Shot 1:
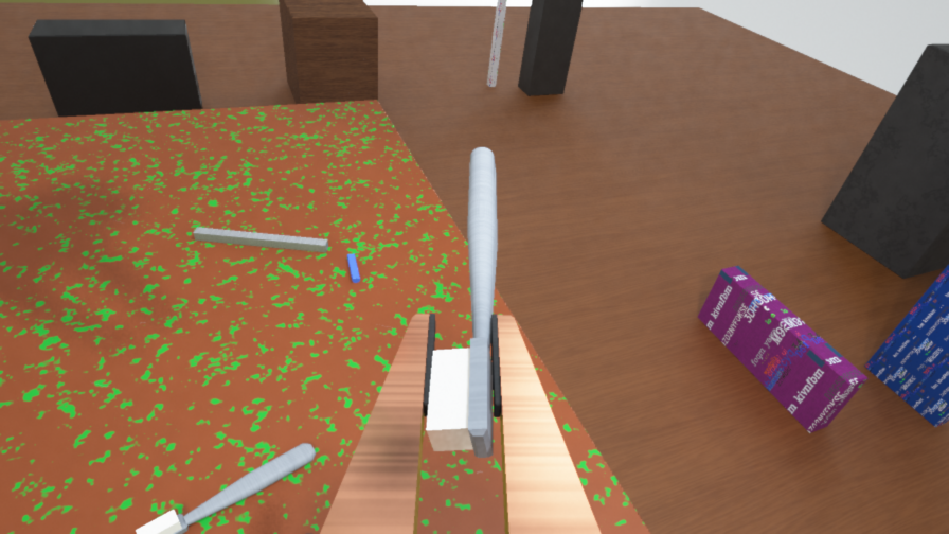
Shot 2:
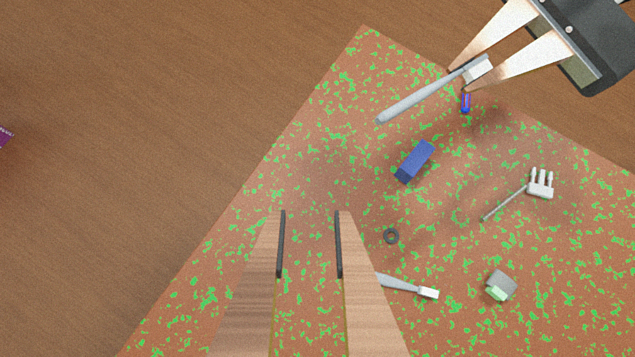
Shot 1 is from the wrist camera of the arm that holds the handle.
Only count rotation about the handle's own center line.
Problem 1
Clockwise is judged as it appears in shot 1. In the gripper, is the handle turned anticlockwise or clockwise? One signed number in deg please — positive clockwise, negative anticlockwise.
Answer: -8.8
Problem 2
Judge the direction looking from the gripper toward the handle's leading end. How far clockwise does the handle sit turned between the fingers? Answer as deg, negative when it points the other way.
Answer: -8.8
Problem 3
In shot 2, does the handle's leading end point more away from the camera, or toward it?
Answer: Toward
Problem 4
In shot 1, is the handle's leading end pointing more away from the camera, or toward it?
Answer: Away
